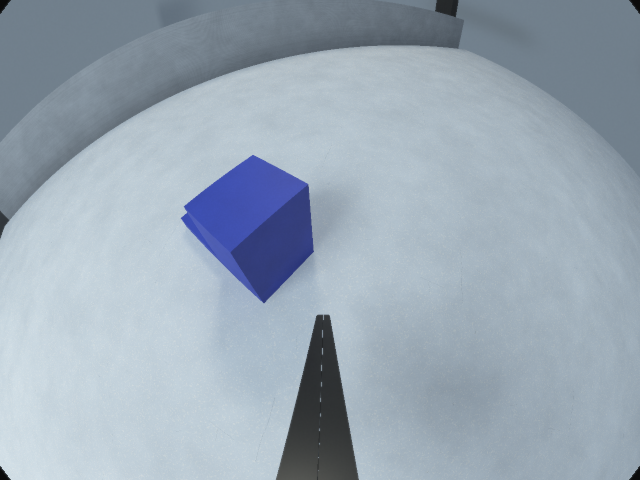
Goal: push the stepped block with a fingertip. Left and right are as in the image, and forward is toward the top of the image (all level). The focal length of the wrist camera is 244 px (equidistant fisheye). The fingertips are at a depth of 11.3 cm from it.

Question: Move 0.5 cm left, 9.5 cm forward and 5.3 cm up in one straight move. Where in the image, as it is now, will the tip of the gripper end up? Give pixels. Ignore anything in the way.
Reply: (311, 111)

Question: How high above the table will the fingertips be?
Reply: 9.0 cm

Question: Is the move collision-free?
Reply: Yes

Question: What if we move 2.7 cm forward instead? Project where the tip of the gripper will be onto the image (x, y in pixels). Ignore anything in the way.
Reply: (322, 267)

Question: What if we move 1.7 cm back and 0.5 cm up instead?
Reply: (323, 351)

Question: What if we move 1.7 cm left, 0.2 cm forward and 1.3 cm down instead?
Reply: (290, 321)
